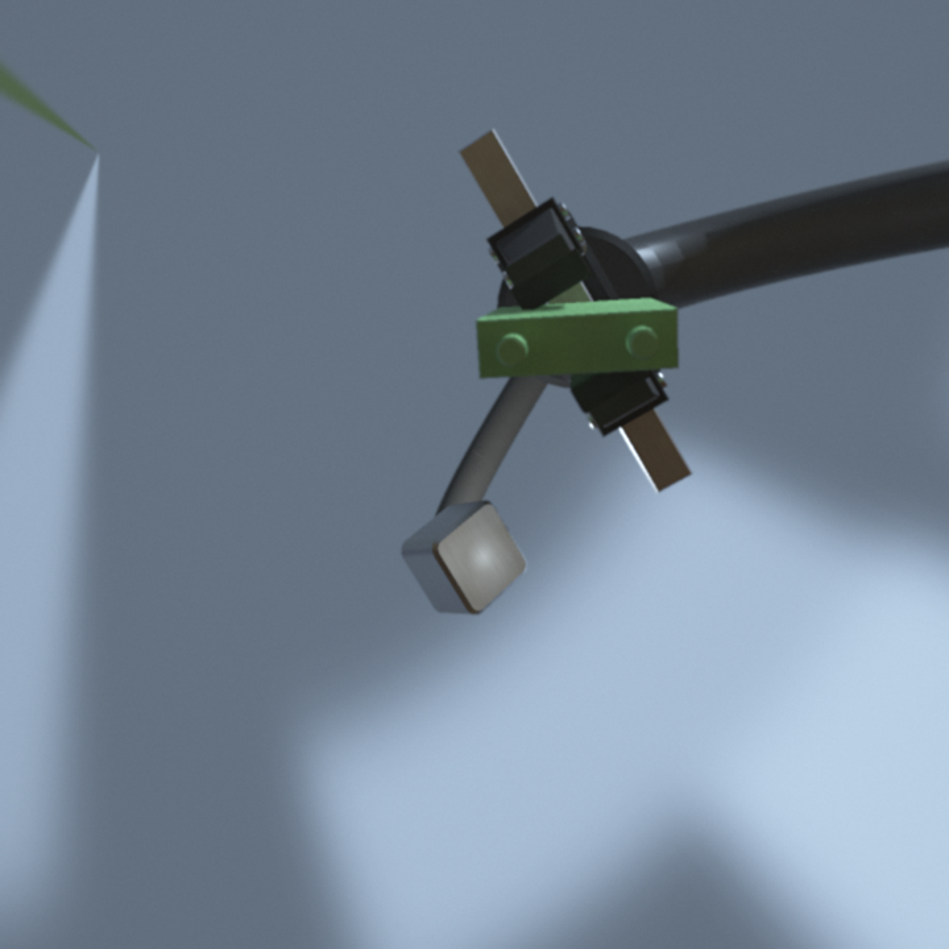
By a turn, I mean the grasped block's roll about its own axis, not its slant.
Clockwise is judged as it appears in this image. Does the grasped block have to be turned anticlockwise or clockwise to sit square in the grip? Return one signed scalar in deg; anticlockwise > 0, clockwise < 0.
27.8
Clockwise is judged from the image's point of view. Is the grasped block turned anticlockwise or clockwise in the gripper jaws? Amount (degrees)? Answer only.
27.8° clockwise
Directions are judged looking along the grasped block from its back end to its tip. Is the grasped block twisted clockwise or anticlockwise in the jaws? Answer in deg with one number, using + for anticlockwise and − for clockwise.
27.8
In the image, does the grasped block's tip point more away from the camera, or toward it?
toward
